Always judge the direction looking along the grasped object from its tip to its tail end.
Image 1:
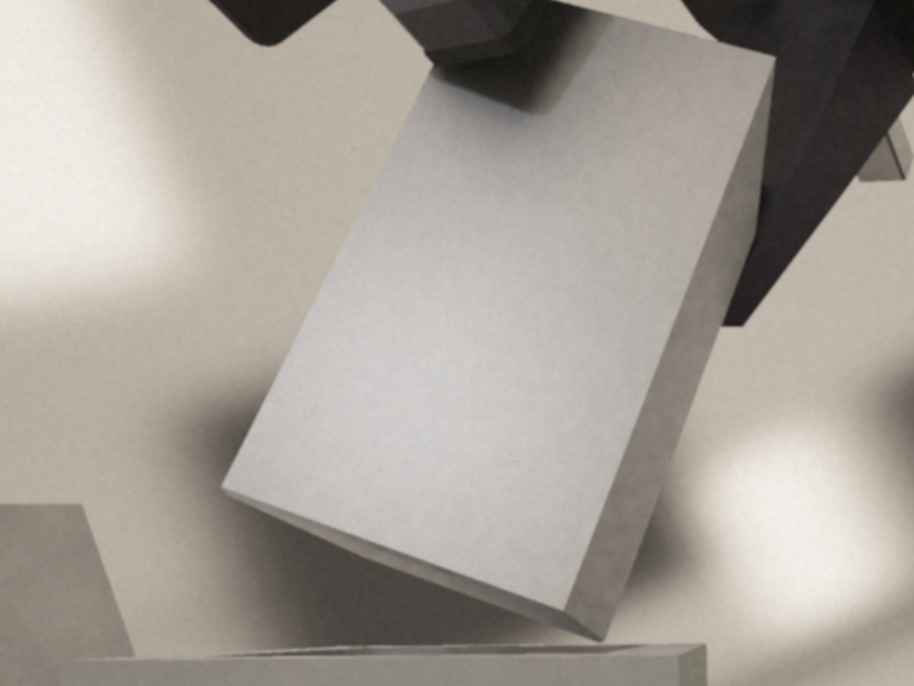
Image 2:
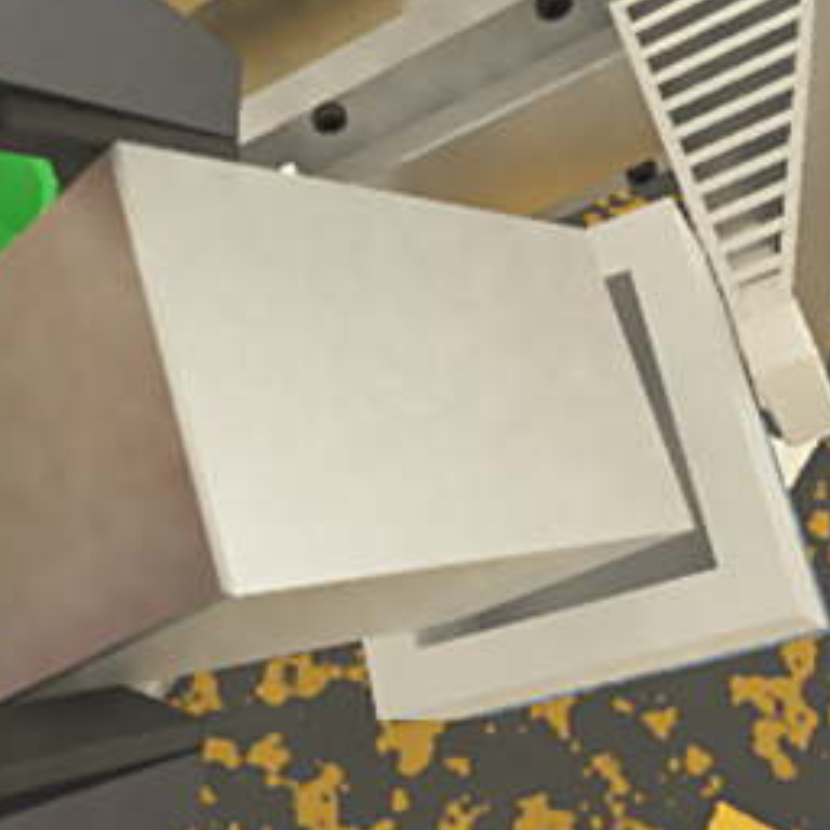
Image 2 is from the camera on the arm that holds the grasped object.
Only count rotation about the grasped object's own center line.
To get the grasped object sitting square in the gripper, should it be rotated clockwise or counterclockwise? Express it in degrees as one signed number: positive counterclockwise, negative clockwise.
28

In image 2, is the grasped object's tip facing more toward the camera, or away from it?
away
